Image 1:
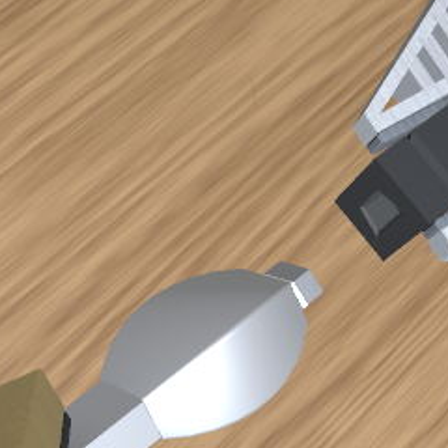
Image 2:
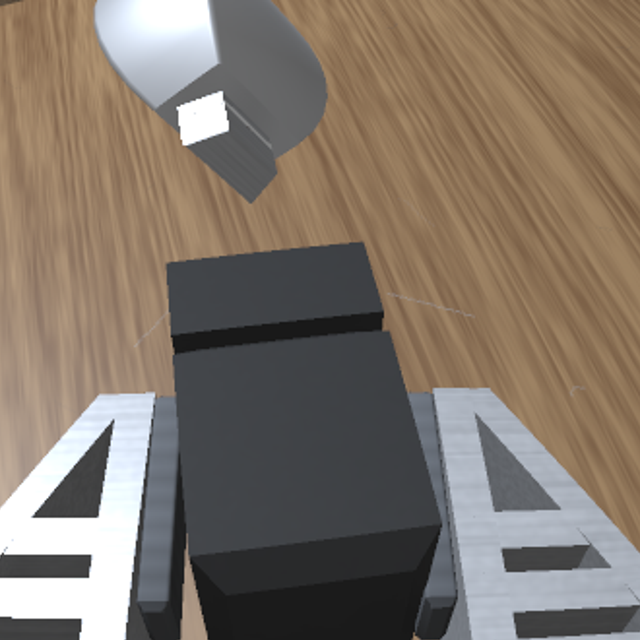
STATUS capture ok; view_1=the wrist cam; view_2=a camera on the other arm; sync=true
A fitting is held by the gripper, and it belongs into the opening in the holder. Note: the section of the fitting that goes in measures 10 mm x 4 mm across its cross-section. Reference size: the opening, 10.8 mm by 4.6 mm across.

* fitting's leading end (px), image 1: [299, 274]
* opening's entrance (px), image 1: [379, 211]
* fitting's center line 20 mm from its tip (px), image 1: [206, 348]
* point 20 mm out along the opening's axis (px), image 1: [289, 279]
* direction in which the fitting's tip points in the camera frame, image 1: [0.75, -0.55, 0.36]
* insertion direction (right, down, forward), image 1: [0.78, -0.55, 0.30]
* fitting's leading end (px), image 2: [236, 164]
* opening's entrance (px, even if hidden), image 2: [270, 350]
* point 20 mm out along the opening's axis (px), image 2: [242, 188]
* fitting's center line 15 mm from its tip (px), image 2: [218, 72]
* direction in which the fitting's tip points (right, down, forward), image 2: [0.15, 0.83, -0.53]
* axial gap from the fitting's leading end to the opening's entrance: 20 mm
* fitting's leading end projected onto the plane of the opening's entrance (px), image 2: [262, 323]
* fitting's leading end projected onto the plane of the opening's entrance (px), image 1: [387, 207]

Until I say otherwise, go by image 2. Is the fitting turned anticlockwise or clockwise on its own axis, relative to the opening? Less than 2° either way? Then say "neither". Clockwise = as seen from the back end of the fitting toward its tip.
clockwise

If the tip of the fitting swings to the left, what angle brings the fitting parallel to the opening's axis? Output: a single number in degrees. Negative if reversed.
1

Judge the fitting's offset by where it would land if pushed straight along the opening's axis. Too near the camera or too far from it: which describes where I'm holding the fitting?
Too near the camera.

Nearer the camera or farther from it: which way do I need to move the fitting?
Farther from it.

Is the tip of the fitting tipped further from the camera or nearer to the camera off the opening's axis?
further

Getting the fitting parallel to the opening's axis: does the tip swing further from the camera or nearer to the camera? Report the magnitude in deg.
3° nearer

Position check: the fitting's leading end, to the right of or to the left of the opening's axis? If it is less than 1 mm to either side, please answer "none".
none

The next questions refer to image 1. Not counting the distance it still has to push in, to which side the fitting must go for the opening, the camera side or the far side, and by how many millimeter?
To the far side, 3 mm.

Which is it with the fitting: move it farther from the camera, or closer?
Move it farther from the camera, 3 mm.
